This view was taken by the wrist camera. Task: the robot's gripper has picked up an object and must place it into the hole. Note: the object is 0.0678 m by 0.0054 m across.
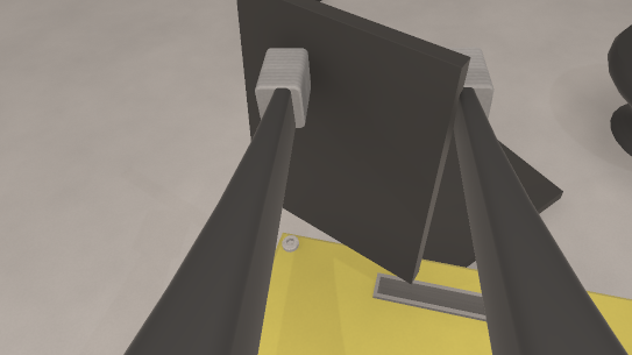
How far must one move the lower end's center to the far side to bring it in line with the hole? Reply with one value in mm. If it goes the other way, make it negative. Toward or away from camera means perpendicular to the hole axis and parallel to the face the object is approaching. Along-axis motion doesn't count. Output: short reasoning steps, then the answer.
Lower end at (332, 230), hole at (478, 305)
Gap along the axis ≈ 9.2 mm
Pushed straight in, it lands at (333, 244)
Its miss has a component of 44.9 px to the far side
Scale that way ≈ 2.63 px/mm
Offset = 44.9 / 2.63 = 17.1 mm
=> -17.1
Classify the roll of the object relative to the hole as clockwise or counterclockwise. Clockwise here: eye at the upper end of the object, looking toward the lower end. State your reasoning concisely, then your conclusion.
Across its lower end, its midline runs from (261, 188) to (415, 278)
Matched to the hole, that would run from (244, 209) to (424, 251)
So it's rolled about 19° clockwise
=> clockwise
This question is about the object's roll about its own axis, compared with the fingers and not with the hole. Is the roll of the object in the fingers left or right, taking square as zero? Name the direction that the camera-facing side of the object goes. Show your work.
Across its lower end, its midline runs from (261, 188) to (415, 278)
Square in the fingers, that would run from (238, 225) to (424, 234)
So it's rolled about 31° left
=> left
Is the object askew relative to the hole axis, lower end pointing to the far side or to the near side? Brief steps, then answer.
If it were straight, the object would be seen about 34° from end-on
It's seen about 36° from end-on
Its upper end leans 36 - 34 = 2° to the far side, so its lower end points to the near side
=> near side
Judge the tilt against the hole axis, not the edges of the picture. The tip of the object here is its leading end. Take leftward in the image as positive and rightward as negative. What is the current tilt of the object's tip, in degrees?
4°
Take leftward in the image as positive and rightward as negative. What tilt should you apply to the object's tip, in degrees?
-4°
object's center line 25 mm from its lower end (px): (334, 183)
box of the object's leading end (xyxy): [256, 183, 418, 284]
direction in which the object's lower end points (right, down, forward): [-0.07, 0.80, 0.60]
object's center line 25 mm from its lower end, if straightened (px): (327, 185)
